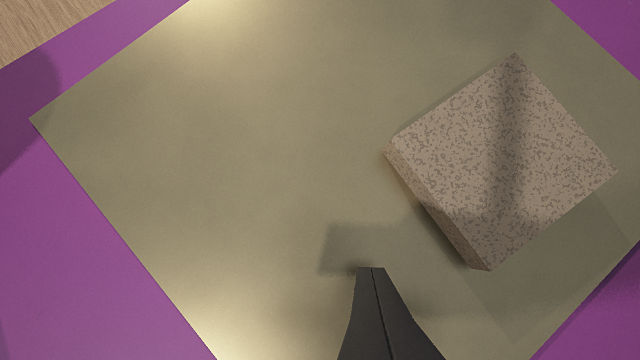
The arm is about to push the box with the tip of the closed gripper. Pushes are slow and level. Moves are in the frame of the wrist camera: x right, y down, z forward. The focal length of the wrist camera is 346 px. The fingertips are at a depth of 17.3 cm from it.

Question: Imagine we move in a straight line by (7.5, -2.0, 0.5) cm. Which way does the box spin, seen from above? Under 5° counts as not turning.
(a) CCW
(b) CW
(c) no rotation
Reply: a

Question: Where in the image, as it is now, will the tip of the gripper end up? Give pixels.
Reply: (514, 230)

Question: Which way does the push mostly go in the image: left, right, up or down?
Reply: right

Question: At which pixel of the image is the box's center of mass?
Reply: (493, 160)

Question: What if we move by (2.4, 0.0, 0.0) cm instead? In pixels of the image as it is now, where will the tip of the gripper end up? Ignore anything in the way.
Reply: (417, 271)

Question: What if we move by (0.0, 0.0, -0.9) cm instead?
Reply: (372, 277)
